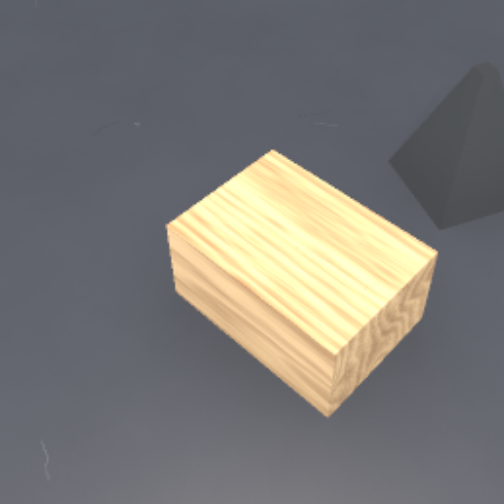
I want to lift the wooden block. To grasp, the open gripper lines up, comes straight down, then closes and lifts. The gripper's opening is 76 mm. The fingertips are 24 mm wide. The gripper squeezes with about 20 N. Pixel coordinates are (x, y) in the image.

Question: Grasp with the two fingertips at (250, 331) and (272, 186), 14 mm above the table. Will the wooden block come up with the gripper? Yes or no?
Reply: No
